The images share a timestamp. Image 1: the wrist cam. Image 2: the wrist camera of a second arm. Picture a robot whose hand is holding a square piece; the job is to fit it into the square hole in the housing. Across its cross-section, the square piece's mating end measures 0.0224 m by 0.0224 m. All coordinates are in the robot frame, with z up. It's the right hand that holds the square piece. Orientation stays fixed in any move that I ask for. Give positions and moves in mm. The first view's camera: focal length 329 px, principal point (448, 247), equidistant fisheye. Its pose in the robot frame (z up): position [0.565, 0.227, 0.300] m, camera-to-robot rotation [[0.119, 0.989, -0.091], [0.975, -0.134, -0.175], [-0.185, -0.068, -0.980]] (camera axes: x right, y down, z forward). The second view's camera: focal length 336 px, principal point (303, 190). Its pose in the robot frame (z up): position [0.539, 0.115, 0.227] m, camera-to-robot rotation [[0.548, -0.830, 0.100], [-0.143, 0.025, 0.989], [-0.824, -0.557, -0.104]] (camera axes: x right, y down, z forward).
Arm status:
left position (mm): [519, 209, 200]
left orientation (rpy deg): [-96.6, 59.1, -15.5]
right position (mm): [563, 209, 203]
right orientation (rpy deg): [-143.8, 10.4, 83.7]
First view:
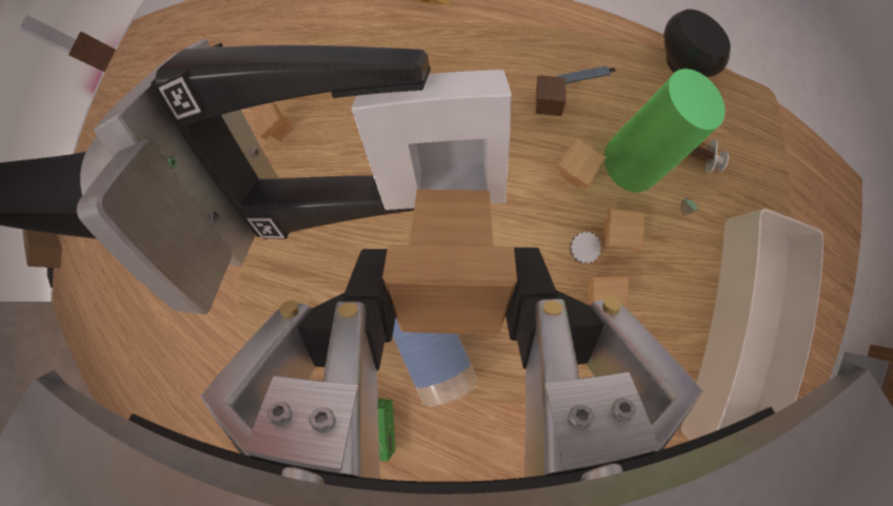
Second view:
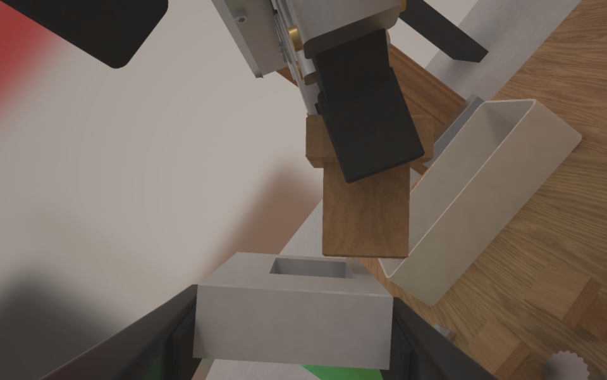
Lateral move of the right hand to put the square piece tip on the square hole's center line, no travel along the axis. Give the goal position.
[556, 211, 215]
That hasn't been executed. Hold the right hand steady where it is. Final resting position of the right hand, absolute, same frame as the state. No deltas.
[563, 209, 203]
